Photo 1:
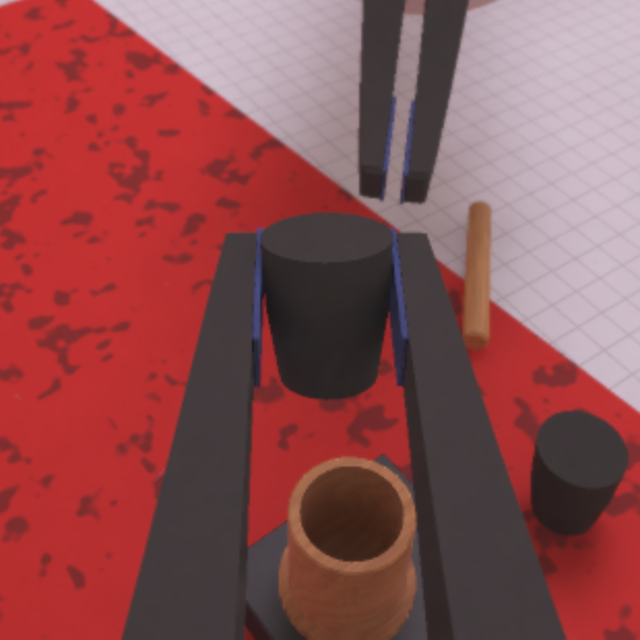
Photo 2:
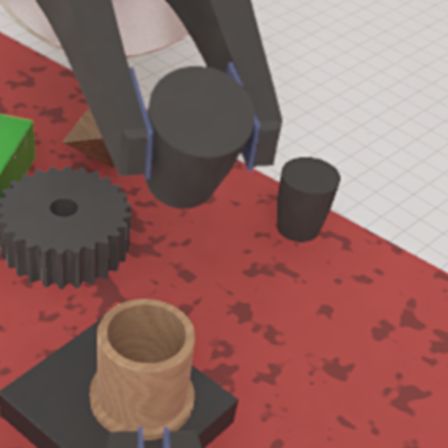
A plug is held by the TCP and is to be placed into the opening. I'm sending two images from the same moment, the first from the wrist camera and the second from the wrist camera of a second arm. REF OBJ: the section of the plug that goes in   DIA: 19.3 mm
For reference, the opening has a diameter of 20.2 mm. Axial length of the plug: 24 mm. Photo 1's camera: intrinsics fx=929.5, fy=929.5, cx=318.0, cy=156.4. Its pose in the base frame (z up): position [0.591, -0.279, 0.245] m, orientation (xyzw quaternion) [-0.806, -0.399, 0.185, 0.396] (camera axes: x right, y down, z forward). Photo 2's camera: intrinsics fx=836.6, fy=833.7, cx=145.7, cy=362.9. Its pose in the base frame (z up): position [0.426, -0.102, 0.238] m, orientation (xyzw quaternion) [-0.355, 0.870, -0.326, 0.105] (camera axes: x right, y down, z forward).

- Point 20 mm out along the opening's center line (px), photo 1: (356, 451)
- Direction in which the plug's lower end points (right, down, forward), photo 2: [-0.13, 0.32, 0.94]
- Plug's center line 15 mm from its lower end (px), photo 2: (193, 136)
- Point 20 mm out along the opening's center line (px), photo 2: (150, 276)
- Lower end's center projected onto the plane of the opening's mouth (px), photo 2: (166, 321)
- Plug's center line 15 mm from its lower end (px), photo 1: (327, 287)
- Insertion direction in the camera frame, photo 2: [-0.05, 0.64, 0.77]

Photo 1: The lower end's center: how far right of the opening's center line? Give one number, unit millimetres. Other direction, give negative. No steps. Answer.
-5.4
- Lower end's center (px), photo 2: (180, 177)
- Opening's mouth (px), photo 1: (351, 511)

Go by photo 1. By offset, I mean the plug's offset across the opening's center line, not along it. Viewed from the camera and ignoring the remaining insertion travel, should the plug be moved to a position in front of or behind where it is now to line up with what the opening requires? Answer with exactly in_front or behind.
behind

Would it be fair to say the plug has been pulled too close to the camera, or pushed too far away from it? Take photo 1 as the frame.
pulled

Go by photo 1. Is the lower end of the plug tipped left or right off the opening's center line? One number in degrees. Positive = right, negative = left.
+3

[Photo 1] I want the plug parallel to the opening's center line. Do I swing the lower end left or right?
Left
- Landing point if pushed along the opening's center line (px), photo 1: (322, 528)

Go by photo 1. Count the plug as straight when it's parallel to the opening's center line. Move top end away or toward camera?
toward

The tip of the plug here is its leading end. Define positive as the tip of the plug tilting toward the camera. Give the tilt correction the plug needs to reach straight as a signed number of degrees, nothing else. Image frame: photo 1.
-21
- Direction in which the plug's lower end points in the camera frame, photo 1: [0.02, 0.96, 0.29]
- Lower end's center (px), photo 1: (328, 373)
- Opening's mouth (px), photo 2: (146, 333)

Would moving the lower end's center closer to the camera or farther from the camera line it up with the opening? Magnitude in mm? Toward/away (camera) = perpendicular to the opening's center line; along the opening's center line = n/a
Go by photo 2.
4.6 mm closer

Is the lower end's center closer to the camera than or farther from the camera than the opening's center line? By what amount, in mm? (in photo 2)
4.6 mm farther
